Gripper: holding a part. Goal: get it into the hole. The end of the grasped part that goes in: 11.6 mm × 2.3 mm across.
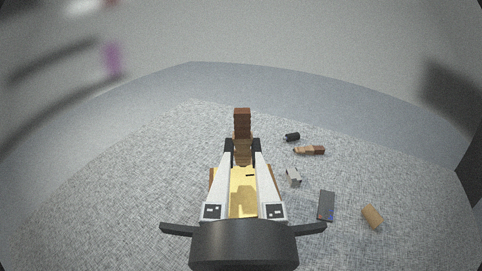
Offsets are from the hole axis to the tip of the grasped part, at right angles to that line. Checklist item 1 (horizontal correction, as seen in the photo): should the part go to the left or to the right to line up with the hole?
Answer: Right
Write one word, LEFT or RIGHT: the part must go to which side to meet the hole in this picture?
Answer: RIGHT
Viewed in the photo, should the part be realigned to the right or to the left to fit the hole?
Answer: Right
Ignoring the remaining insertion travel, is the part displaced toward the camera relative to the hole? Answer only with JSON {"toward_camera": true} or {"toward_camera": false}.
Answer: {"toward_camera": true}
